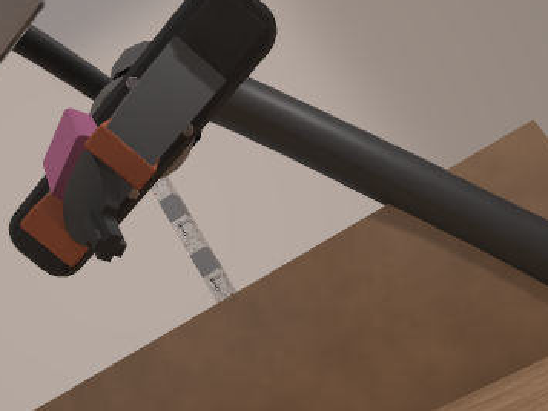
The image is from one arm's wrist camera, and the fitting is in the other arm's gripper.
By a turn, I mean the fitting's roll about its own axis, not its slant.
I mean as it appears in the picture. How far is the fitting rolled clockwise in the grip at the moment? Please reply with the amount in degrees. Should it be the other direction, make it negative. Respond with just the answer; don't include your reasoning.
-15

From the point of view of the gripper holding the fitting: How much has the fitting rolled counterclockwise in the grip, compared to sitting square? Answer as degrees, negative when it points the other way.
-15
